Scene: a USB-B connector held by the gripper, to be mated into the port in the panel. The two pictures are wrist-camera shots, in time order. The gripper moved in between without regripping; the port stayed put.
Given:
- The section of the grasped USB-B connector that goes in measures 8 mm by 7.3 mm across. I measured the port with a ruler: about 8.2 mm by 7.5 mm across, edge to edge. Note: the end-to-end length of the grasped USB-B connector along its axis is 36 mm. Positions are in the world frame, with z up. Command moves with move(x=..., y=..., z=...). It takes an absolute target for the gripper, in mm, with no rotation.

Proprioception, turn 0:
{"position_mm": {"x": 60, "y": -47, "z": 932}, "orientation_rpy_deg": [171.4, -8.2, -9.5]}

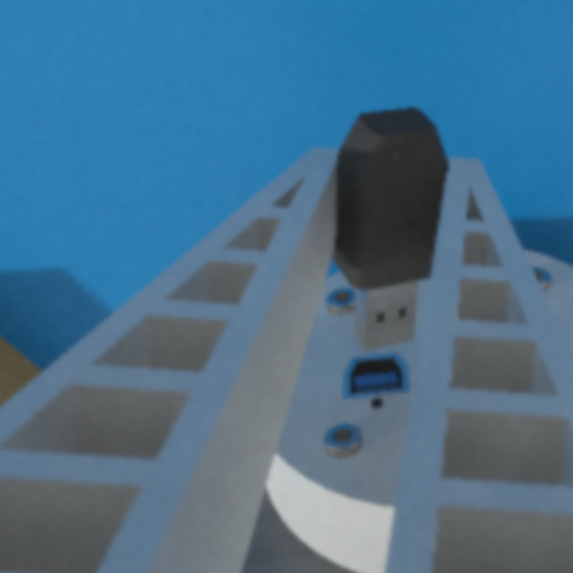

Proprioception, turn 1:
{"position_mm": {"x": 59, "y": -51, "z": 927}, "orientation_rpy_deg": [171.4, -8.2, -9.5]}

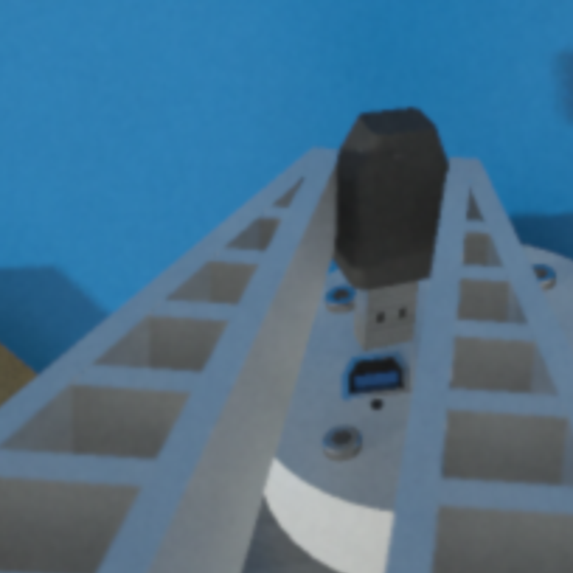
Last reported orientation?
[171.4, -8.2, -9.5]
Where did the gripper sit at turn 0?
{"x": 60, "y": -47, "z": 932}
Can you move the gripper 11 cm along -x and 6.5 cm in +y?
move(x=-51, y=14, z=927)
